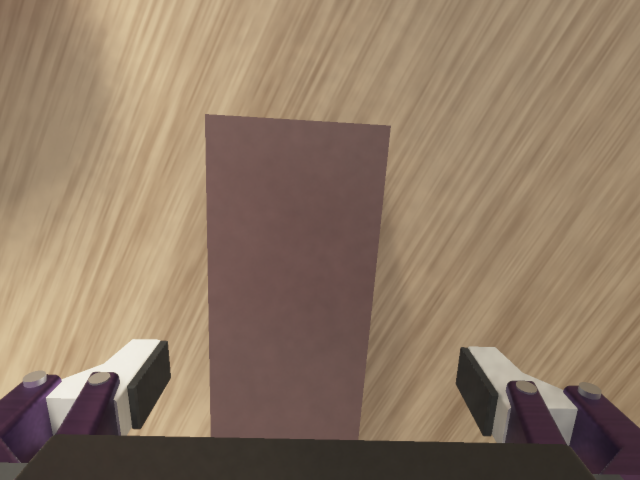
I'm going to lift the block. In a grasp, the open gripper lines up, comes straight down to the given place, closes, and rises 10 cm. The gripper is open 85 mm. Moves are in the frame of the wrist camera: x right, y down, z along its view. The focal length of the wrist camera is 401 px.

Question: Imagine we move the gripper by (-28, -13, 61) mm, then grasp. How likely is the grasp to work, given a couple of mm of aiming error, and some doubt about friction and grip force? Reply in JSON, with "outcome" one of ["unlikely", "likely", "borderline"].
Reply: {"outcome": "unlikely"}
